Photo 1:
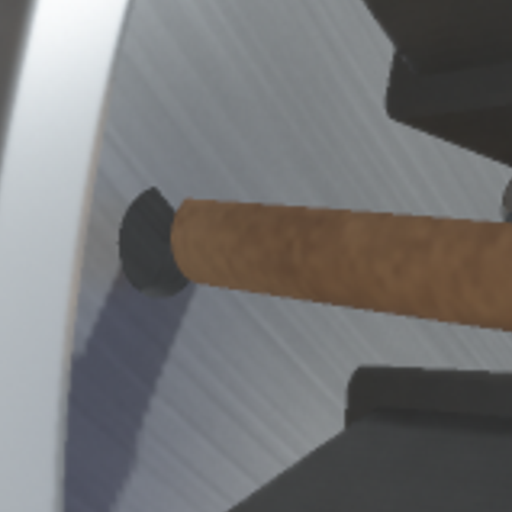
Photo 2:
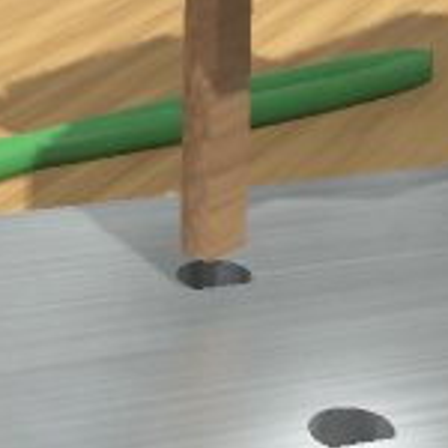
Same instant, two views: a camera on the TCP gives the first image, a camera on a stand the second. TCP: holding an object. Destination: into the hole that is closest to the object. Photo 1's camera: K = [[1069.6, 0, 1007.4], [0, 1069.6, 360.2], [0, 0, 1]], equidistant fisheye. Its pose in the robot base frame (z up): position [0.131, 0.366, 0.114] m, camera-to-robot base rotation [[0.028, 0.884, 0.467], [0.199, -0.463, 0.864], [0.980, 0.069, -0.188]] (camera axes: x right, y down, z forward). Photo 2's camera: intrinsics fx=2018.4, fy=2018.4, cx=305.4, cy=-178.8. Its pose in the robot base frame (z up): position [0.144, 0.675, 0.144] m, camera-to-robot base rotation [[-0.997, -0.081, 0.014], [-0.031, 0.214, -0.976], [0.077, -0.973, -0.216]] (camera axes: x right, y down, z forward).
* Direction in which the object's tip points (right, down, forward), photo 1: [-0.97, -0.13, 0.19]
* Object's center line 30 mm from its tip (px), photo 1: (434, 259)
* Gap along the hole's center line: 0.51 cm
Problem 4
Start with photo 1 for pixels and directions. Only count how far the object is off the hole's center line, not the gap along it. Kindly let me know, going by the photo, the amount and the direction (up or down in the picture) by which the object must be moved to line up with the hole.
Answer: Down, 0.7 mm
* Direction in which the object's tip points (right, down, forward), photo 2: [-0.03, 0.98, 0.19]
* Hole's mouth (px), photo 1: (161, 242)
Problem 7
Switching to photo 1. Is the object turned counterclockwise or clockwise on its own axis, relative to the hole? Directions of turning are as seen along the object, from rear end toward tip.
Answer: Counterclockwise
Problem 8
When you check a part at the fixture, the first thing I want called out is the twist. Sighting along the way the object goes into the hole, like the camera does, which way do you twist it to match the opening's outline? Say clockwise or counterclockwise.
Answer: clockwise
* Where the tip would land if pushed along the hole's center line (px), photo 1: (180, 234)
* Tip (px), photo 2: (214, 247)
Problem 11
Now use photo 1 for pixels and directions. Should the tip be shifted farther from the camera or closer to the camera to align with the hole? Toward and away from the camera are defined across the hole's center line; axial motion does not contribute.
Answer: Closer
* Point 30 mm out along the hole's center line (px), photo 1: (370, 244)
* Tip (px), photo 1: (209, 234)
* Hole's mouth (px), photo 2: (214, 276)
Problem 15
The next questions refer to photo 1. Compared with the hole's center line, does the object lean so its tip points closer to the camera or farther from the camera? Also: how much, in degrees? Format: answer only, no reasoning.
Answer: 0°
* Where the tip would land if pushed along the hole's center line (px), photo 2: (211, 283)
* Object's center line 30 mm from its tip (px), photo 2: (218, 32)
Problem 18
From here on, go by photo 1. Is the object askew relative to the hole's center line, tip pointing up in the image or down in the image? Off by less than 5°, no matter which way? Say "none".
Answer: none
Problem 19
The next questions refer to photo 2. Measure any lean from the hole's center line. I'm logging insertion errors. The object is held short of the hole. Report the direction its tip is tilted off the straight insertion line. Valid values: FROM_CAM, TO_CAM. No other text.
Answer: TO_CAM
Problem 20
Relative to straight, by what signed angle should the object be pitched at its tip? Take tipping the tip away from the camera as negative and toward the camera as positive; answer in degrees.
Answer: -2°
